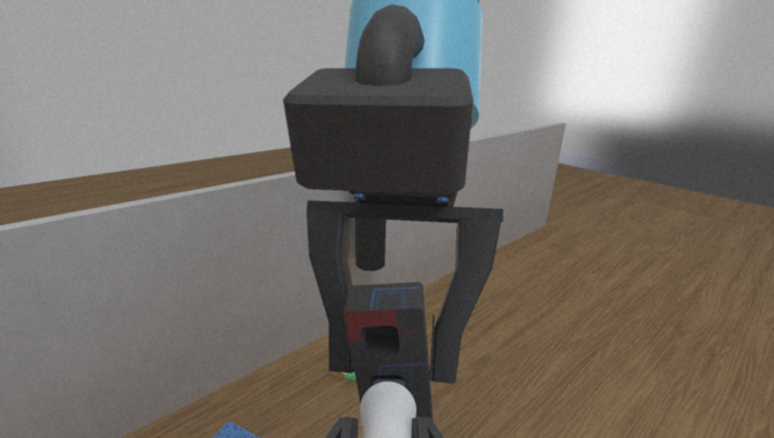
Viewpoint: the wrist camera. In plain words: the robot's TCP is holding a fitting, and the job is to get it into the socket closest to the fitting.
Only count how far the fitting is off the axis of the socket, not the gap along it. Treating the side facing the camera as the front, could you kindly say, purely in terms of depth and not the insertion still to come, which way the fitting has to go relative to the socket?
Toward the back
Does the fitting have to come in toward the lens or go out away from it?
out
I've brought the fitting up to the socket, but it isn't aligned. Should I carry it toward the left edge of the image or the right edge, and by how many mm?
The left edge, 0.8 mm
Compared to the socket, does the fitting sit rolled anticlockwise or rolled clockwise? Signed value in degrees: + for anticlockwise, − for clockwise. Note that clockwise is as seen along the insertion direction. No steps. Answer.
-6
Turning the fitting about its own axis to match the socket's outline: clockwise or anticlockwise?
Anticlockwise
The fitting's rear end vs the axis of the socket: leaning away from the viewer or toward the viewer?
Toward
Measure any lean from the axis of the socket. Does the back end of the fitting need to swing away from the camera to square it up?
Yes
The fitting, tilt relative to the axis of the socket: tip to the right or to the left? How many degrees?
1 deg left
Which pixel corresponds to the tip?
(388, 393)
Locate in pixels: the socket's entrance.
(387, 388)
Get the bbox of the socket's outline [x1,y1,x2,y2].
[367, 374, 406, 400]
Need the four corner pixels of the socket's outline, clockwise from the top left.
(367, 375), (403, 374), (406, 400), (371, 400)
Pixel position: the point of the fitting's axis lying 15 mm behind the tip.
(387, 417)
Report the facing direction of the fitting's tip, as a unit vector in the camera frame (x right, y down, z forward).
[0.04, -0.13, 0.99]
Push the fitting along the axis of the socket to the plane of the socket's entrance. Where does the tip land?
(389, 381)
